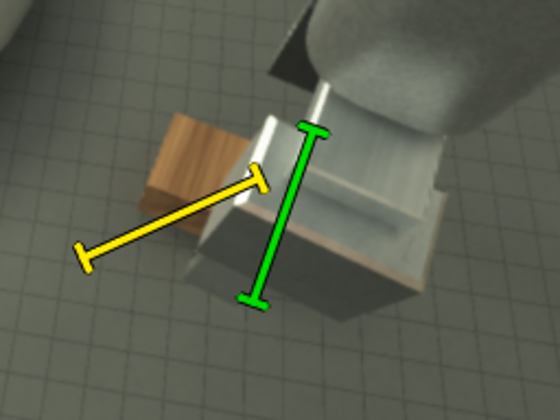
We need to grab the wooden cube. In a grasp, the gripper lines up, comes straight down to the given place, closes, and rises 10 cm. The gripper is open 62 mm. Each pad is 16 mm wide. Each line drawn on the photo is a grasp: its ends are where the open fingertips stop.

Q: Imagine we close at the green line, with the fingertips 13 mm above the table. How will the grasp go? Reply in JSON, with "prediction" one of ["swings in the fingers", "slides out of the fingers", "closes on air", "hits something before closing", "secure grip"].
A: {"prediction": "closes on air"}
